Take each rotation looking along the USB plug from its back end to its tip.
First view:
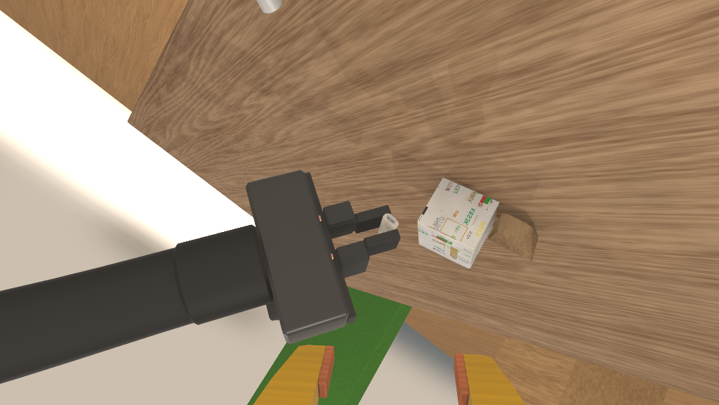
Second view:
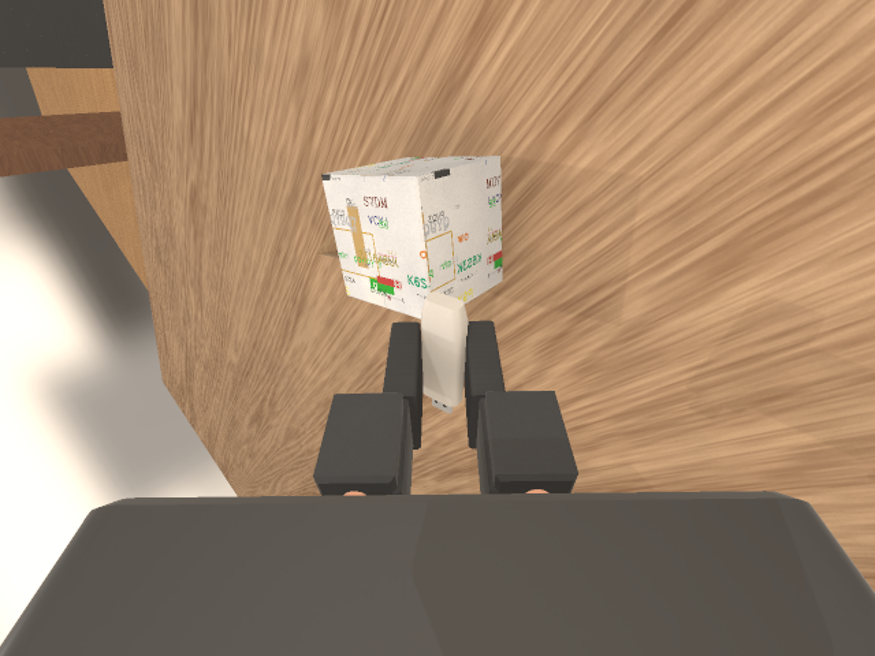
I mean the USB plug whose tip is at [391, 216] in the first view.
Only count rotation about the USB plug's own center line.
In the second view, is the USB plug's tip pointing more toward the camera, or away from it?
away
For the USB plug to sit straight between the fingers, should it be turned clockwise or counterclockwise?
counterclockwise
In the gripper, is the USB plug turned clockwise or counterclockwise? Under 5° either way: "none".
clockwise
